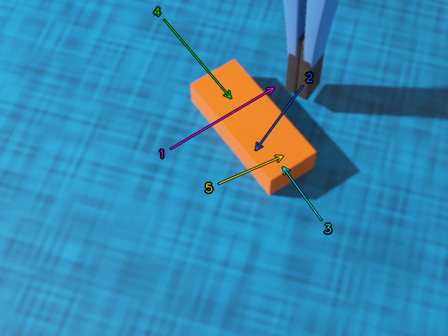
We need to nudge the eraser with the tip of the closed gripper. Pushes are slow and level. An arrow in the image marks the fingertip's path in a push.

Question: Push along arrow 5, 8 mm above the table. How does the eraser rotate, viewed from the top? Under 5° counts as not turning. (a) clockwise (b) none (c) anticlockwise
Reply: c
